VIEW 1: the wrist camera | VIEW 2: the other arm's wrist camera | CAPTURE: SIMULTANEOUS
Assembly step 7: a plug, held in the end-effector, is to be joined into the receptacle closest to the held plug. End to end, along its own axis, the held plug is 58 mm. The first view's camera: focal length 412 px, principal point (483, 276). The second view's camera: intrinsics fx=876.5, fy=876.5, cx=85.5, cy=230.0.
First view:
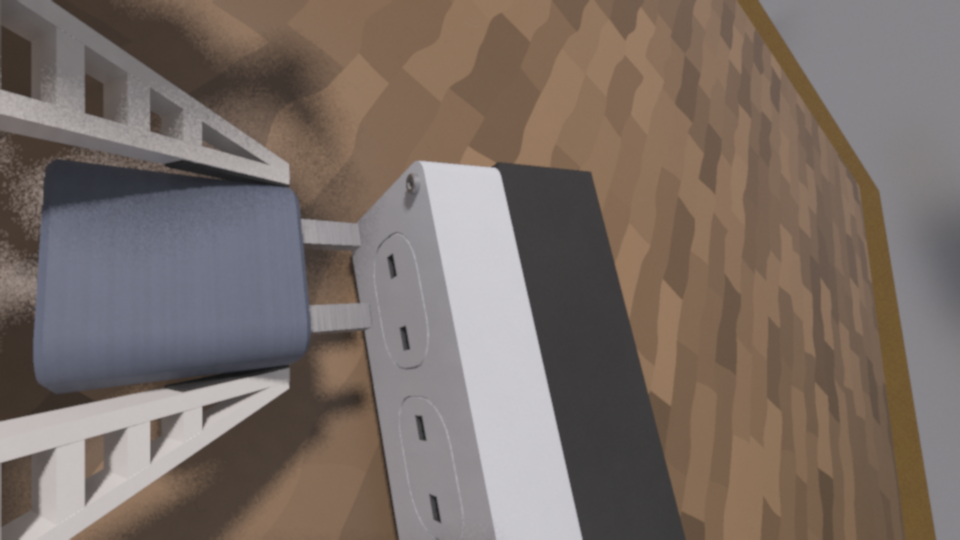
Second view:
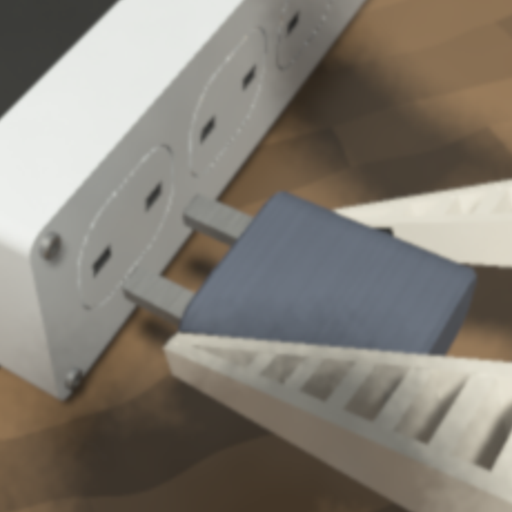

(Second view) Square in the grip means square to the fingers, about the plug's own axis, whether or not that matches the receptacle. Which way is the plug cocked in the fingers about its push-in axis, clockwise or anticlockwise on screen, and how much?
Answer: anticlockwise, 18°
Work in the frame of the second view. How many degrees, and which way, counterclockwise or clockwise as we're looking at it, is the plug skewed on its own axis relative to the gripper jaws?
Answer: 18 degrees counterclockwise
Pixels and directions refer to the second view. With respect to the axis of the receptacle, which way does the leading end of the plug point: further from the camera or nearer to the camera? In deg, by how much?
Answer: further, 6°
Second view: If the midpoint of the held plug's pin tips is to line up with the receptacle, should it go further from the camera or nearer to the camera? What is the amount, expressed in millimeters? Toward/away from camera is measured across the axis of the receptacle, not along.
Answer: further, 11.7 mm
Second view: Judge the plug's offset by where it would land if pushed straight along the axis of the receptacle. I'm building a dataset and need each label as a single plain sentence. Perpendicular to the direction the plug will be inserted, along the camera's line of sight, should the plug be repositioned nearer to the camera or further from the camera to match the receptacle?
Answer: It should be repositioned further from the camera.
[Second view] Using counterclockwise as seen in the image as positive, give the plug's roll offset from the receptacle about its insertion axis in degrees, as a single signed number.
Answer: 4
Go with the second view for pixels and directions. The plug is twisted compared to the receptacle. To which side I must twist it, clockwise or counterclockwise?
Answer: Clockwise
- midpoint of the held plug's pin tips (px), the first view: (363, 276)
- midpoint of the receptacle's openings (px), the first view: (398, 301)
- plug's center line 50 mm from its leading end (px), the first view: (109, 276)
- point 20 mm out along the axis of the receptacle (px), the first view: (329, 310)
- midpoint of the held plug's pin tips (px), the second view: (160, 243)
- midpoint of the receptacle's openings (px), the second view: (128, 227)
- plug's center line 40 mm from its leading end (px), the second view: (335, 328)
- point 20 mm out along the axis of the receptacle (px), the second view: (205, 263)
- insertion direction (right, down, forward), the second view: [-0.83, -0.39, 0.41]
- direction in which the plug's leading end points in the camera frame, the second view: [-0.78, -0.39, 0.49]
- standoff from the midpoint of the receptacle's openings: 12.7 mm
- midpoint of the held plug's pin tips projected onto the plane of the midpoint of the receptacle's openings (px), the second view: (109, 220)
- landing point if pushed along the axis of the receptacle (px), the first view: (407, 272)
